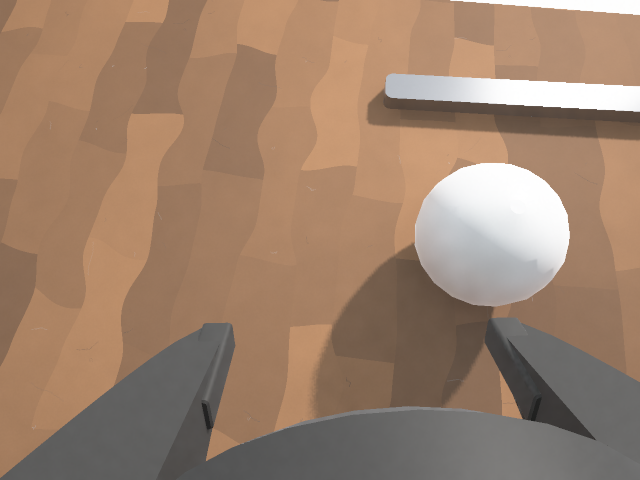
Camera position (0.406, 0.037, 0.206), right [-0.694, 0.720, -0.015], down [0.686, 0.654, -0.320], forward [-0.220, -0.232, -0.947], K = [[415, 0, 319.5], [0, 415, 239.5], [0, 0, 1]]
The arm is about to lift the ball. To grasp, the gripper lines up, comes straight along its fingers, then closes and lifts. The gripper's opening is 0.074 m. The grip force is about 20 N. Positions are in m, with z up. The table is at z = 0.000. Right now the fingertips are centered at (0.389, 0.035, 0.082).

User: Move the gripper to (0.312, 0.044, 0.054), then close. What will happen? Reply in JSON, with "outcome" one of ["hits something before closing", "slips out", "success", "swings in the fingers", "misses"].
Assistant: {"outcome": "slips out"}

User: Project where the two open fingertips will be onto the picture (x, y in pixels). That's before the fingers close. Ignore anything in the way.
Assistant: (408, 214) and (596, 210)

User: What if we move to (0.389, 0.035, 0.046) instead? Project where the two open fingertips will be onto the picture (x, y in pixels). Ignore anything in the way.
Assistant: (254, 344) and (451, 341)

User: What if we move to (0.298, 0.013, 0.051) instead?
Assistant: (372, 148) and (546, 144)

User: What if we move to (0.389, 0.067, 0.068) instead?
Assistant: (313, 412) and (553, 408)
